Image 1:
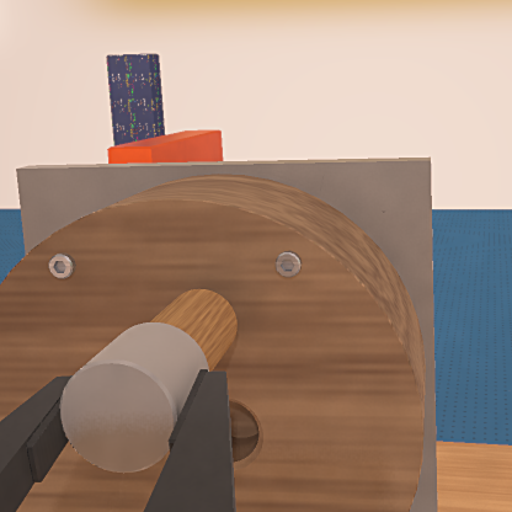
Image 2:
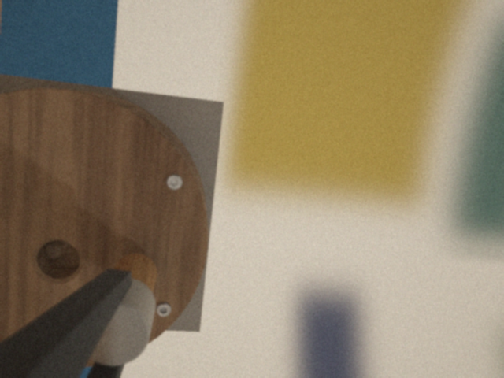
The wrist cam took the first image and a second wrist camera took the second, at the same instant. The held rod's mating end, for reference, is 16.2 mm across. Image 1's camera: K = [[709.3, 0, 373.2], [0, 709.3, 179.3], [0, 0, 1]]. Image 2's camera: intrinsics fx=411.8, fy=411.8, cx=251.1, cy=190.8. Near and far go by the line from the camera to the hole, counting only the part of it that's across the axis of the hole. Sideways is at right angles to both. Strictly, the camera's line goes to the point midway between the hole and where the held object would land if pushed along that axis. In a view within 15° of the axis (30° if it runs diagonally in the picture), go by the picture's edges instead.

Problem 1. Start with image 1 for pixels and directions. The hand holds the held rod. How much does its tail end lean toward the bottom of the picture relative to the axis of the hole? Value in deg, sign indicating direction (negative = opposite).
0.0
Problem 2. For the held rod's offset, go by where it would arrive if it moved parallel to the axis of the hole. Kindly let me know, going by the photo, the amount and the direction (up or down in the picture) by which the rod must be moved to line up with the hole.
Down, 31 mm
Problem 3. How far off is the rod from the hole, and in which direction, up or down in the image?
31 mm up
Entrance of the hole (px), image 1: (224, 434)
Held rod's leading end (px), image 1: (202, 323)
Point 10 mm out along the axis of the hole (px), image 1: (211, 456)
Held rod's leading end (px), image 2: (135, 273)
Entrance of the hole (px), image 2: (57, 261)
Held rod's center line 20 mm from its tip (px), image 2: (127, 297)
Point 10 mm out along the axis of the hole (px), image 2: (48, 271)
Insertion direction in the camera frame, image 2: [-0.13, -0.21, 0.97]
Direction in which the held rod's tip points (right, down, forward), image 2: [-0.13, -0.21, 0.97]
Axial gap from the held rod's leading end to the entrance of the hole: 8 mm
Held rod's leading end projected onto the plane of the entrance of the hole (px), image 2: (138, 264)
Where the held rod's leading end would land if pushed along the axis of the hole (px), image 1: (213, 310)
